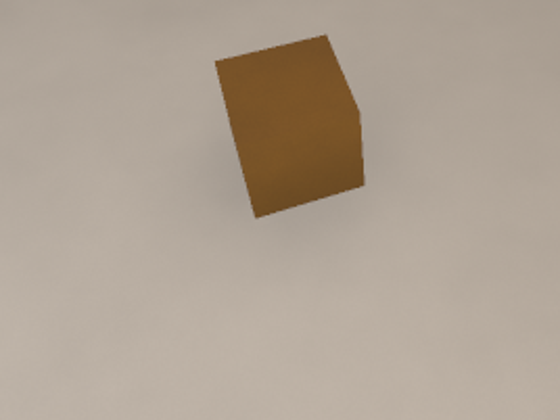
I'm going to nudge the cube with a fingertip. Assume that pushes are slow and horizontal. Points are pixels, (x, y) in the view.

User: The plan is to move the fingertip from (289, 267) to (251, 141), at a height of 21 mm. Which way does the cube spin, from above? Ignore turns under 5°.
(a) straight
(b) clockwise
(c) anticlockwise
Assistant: b

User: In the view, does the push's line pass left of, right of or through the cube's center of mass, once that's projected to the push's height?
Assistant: Left of it

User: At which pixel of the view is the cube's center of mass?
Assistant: (291, 125)

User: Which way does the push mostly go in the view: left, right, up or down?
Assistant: up
